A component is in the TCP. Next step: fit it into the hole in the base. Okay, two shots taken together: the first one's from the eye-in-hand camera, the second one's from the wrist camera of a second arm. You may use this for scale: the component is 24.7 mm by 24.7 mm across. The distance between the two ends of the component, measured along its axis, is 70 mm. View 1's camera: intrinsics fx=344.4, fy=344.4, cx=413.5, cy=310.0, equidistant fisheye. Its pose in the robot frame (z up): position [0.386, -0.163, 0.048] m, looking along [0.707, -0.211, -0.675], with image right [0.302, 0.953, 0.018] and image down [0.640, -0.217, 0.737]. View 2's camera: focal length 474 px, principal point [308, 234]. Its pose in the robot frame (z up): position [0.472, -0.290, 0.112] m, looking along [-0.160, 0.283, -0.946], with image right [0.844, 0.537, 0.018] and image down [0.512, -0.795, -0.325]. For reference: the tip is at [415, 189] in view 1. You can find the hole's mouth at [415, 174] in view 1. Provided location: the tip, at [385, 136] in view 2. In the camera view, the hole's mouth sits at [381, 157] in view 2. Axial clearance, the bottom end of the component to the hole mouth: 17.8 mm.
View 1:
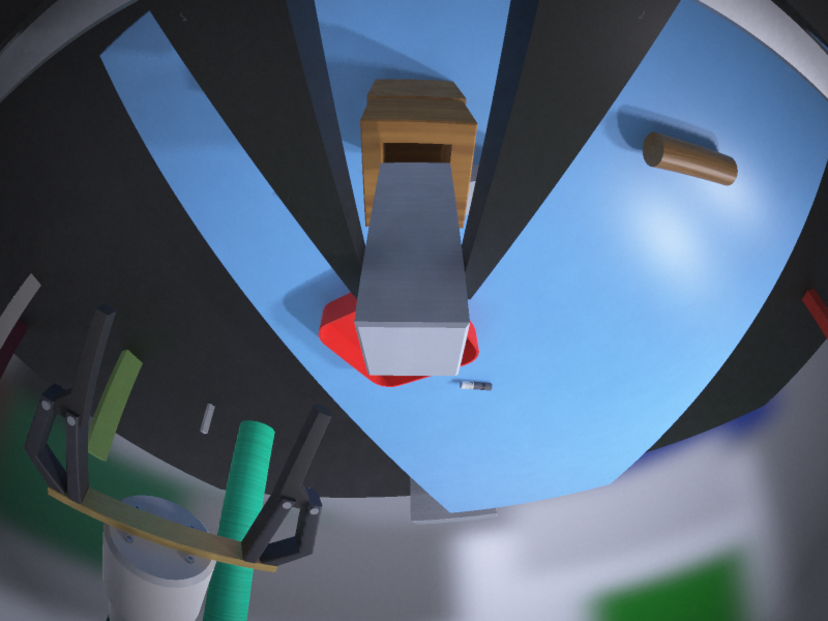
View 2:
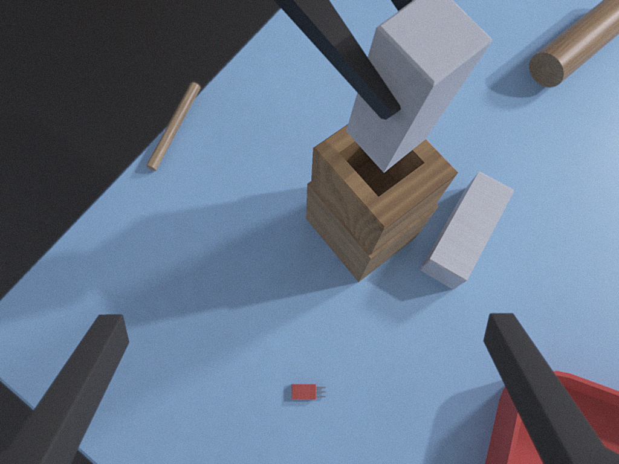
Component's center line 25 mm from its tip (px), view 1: [414, 231]
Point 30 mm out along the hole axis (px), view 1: [416, 209]
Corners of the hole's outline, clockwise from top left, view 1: [380, 142], [452, 144], [446, 204], [381, 202]
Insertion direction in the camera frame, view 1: [-0.02, -0.74, 0.68]
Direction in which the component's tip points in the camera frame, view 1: [0.01, -0.80, 0.60]
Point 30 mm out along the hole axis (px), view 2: [393, 122]
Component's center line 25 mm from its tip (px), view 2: [399, 107]
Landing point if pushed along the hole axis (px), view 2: [379, 155]
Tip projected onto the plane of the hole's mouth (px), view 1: [414, 170]

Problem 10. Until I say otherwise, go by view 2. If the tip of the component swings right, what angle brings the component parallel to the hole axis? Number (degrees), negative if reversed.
4

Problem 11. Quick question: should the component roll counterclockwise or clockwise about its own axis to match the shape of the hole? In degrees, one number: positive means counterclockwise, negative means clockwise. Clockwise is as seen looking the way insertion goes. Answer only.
-2

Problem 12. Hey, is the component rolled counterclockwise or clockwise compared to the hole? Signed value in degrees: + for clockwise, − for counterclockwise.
-2

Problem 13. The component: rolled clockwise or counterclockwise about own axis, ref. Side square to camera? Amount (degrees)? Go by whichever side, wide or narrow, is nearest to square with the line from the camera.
24 deg clockwise

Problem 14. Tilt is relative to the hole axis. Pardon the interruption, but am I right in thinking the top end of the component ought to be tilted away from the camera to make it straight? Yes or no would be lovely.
Yes

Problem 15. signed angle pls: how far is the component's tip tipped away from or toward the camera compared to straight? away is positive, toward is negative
+4°

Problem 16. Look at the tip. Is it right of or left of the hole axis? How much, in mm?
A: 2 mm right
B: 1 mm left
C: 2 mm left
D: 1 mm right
C

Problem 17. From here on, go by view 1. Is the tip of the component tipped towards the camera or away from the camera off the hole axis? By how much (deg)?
5 deg towards

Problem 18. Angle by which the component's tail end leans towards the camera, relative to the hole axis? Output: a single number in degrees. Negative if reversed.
-5
